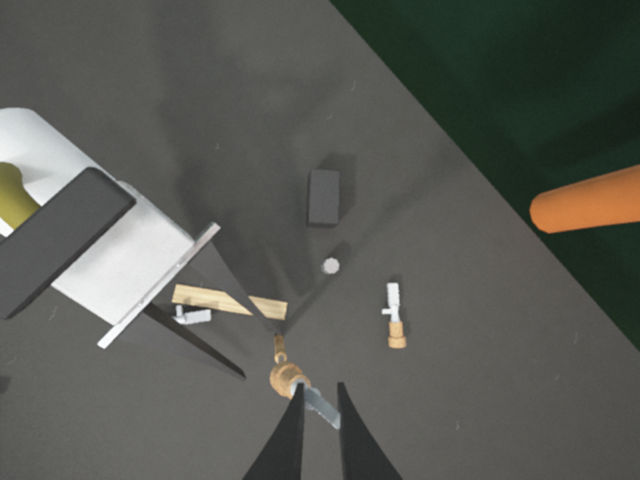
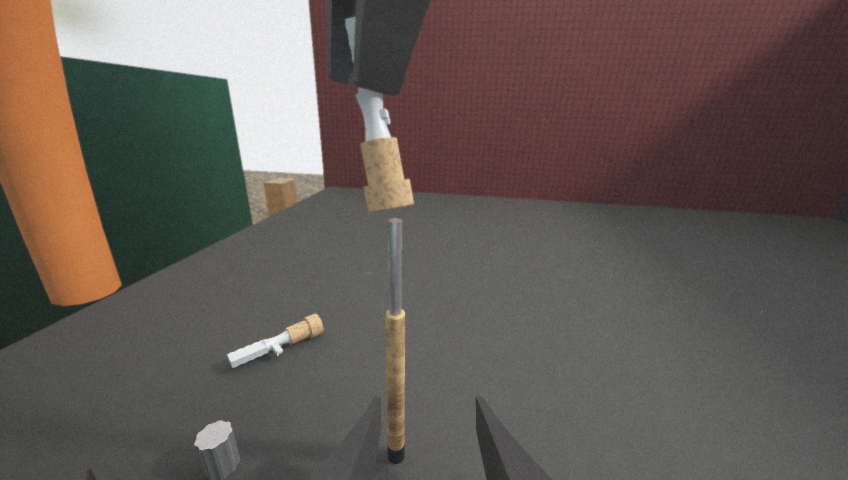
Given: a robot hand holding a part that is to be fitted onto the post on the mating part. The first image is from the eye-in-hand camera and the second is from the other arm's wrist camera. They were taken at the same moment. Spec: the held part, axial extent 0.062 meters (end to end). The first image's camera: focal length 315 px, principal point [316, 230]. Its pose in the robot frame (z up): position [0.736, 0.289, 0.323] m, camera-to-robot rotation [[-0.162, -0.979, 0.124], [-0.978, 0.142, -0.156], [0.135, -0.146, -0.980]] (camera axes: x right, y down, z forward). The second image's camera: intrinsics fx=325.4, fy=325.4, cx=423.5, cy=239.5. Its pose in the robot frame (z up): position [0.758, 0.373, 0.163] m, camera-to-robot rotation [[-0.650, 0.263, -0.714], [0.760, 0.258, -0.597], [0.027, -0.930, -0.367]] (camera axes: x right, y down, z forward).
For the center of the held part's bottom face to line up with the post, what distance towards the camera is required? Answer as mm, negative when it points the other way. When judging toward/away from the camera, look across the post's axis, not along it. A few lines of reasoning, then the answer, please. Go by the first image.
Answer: The first image: leading end at [283, 375], post at [282, 375]
The second image: leading end at [391, 208], post at [394, 220]
Let g be the gap along the axis, d the offset away from the first image's camera, and s the offset to the right in the first image
s ≈ 0.8 mm
In the first image it looks 0.4 mm out along the axis: 0.28 g + 0.96 d - 0.01 s = 0.4
In the second image it looks 4.3 mm out along the axis: 0.95 g + 0.21 d + 0.23 s = 4.3
Solving: g = 4.5 mm, d = -0.9 mm
Answer: -0.9

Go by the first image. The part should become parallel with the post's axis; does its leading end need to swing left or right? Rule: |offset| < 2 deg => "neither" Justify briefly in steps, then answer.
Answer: Leading end at [283, 375]
50 mm back along its center line: [321, 406]
If it were straight, that would be at [287, 412]
The difference has a component of 34.9 px right
At about 2.36 px/mm, that's 34.9 / 2.36 = 14.8 mm
Its rear end leans asin(14.8 / 50) = 17° that way, so its leading end points left
Answer: Right

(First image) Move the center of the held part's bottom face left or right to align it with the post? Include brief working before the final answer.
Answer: Leading end at [283, 375], post at [282, 375]
Gap along the axis ≈ 4.6 mm
Pushed straight on, it lands at [283, 373]
Its miss has a component of 1.3 px right
Scale that way ≈ 1.72 px/mm
Offset = 1.3 / 1.72 = 0.8 mm
Answer: Left
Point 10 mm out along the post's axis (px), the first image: [282, 380]
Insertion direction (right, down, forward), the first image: [-0.14, 0.15, 0.98]
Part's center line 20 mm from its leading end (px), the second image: [380, 151]
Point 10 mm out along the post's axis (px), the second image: [394, 193]
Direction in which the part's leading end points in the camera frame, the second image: [0.17, 0.97, 0.15]
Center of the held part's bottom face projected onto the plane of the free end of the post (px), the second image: [391, 220]

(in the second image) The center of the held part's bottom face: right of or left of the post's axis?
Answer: Left

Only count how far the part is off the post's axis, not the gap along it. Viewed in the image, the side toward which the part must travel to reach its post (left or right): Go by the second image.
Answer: Right
